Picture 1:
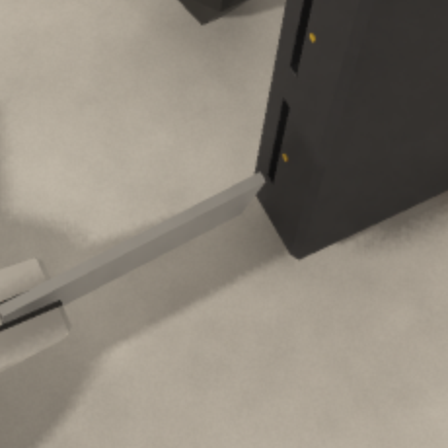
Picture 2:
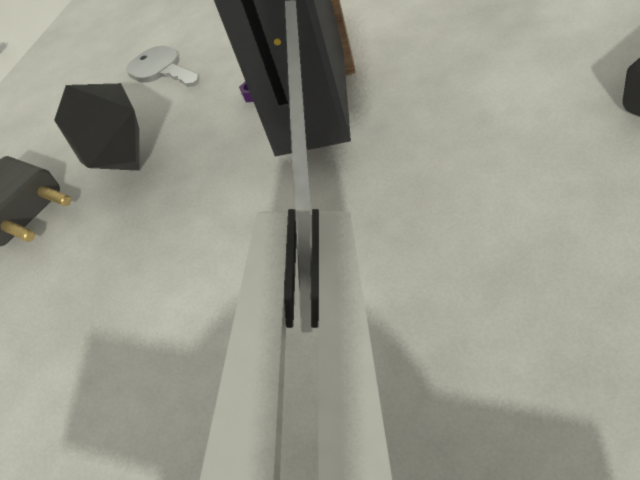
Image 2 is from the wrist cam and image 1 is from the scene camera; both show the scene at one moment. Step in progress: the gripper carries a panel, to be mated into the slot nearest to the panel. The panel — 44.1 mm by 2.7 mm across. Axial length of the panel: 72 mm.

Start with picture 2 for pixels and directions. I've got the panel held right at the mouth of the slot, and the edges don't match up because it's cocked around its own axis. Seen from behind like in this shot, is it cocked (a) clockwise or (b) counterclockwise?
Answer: a
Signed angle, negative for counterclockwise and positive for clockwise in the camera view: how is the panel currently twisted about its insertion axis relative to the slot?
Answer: 14°
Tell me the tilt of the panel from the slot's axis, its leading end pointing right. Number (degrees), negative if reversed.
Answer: -3
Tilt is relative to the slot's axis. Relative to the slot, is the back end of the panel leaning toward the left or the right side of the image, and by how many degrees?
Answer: Toward the right side, 3 degrees
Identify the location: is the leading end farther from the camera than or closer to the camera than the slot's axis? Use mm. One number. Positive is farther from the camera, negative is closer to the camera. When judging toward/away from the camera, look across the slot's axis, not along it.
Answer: 1
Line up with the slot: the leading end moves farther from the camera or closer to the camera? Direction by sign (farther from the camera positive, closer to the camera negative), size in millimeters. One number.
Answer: -1
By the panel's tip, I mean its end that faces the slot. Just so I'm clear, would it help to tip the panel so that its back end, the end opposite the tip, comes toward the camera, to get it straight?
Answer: Yes
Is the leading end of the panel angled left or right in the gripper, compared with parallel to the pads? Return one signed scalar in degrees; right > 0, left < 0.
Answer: -4
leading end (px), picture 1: [250, 194]
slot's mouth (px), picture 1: [277, 143]
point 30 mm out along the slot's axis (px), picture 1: [175, 188]
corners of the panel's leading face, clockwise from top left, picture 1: [260, 171], [266, 181], [241, 214], [236, 205]
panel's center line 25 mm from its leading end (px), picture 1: [166, 237]
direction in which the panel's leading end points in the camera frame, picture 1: [0.88, -0.45, 0.16]
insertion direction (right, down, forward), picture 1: [0.89, -0.40, 0.20]
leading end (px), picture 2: [293, 72]
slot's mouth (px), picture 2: [262, 44]
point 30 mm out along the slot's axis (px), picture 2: [257, 106]
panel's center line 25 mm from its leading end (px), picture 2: [296, 131]
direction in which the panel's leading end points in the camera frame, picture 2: [-0.06, -0.78, 0.63]
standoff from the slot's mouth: 12 mm
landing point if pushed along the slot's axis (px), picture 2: [293, 48]
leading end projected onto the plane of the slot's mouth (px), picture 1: [291, 175]
